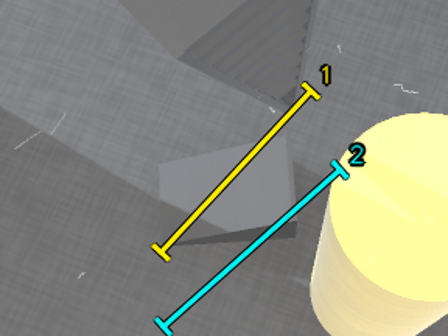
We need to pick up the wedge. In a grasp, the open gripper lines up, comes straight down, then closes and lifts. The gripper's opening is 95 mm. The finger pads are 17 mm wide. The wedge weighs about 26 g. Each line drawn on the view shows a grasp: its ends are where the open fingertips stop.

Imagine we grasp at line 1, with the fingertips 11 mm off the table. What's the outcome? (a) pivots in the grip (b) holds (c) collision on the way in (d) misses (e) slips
e
